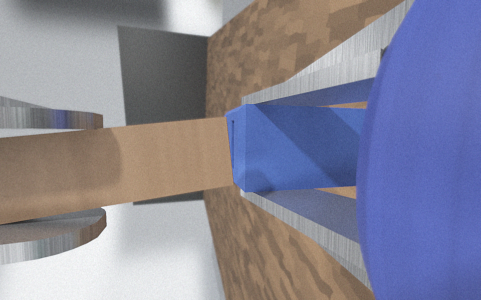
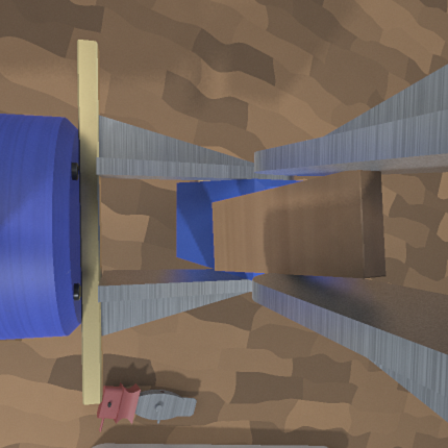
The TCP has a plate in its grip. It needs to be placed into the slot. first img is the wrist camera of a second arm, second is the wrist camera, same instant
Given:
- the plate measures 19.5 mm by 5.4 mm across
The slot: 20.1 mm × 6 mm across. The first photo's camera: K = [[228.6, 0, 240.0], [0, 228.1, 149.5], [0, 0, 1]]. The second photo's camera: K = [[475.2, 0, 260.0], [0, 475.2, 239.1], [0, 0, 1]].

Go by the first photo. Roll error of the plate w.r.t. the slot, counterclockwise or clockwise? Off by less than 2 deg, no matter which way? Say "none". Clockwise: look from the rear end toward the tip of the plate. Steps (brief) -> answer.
Across its tip, its midline runs from (224, 117) to (232, 182)
Matched to the slot, that would run from (224, 117) to (232, 182)
So it's rolled about 0°
Answer: none
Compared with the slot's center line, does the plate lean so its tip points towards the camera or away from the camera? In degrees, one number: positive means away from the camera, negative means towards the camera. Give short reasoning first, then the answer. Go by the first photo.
Tip at (228, 150)
50 mm back along its center line: (25, 177)
If it were straight, that would be at (23, 152)
The difference has a component of 0.1 px towards the camera
At about 2.82 px/mm, that's 0.1 / 2.82 = 0.0 mm
Its rear end leans asin(0.0 / 50) = 0° that way
Answer: 0
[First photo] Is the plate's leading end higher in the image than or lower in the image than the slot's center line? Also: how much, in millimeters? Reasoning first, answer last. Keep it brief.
Tip at (228, 150), slot at (232, 144)
Gap along the axis ≈ 7.3 mm
Pushed straight in, it lands at (252, 150)
Its miss has a component of 5.4 px down in the image
Scale that way ≈ 2.76 px/mm
Offset = 5.4 / 2.76 = 2.0 mm
Answer: Lower, 2.0 mm
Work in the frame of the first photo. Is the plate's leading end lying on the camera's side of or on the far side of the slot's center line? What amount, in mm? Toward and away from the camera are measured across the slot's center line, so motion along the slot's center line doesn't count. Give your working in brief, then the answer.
The first photo: tip at (228, 150), slot at (232, 144)
The second photo: tip at (221, 236), slot at (289, 232)
Let g be the gap along the axis, d the offset away from the first photo's camera, and s the offset downward in the first photo
s ≈ 2.0 mm
In the first photo it looks 1.1 mm out along the axis: 0.98 g + 0.21 d = 1.1
In the second photo it looks -19.3 mm out along the axis: 0.57 g + 0.81 d - 0.15 s = -19.3
Solving: g = 7.2 mm, d = -28.6 mm
Answer: Camera's side, 28.6 mm
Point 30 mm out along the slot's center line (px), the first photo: (157, 145)
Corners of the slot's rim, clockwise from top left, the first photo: (230, 121), (234, 120), (233, 169), (230, 167)
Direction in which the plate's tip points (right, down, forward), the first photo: [0.96, -0.13, 0.24]
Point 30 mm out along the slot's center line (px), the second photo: (350, 240)
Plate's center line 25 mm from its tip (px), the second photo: (266, 232)
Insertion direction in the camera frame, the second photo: [-0.52, -0.08, 0.85]
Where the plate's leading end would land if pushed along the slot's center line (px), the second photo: (210, 234)
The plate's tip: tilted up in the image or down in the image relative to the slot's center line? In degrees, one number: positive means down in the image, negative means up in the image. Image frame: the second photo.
7
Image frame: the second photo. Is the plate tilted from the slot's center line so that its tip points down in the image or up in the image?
Down
